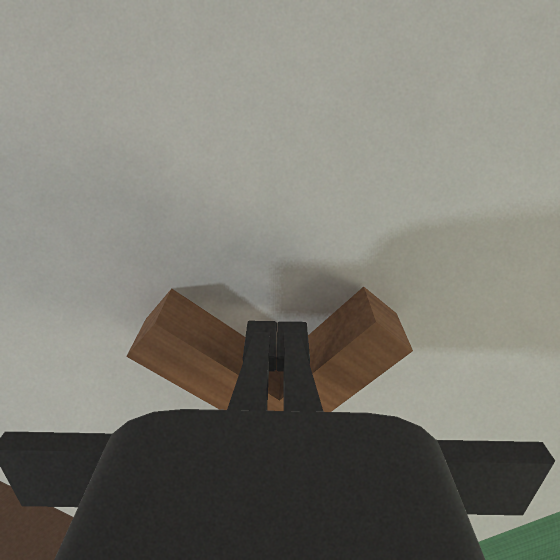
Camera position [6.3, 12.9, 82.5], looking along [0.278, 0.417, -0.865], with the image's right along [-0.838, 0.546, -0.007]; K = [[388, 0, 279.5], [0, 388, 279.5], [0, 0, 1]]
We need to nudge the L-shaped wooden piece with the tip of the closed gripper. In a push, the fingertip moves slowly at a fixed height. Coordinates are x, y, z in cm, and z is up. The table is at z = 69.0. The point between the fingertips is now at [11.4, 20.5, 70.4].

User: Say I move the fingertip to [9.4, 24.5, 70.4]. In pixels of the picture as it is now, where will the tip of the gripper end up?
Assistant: [371, 370]

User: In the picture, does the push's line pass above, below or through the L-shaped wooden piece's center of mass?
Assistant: Above it

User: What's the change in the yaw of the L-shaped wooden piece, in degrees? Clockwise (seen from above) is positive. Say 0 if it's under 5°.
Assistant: 32

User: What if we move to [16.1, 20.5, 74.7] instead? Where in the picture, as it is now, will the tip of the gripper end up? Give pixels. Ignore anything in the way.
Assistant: [156, 469]
